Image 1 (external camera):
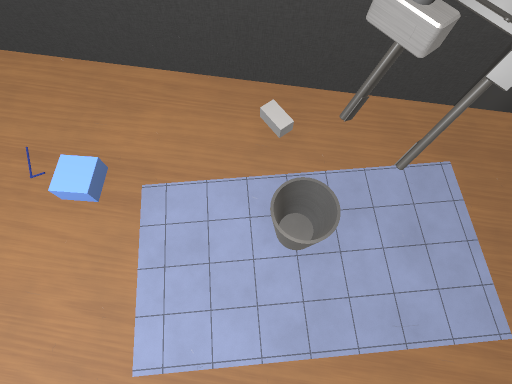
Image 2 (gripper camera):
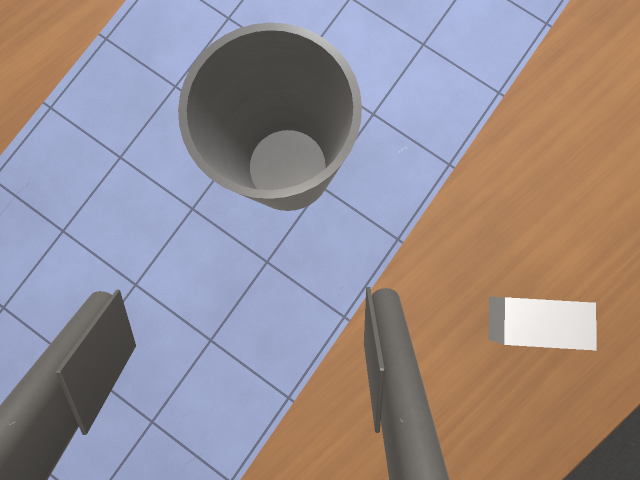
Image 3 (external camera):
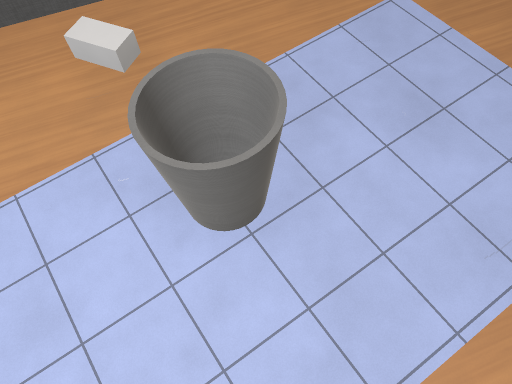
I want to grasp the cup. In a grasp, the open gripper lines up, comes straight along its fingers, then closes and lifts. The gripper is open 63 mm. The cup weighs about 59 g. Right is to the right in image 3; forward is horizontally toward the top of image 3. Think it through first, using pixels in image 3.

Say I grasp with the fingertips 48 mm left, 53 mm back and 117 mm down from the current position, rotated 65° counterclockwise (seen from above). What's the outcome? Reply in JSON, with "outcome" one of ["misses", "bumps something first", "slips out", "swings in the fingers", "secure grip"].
Open fingertips: (151, 178) and (226, 119)
Their height above the table: 20 mm
Way in: clear.
The fingers overlap it by 12 mm from their tips.
They meet a corner or a slope.
That's too steep for friction to hold.
Answer: {"outcome": "slips out"}
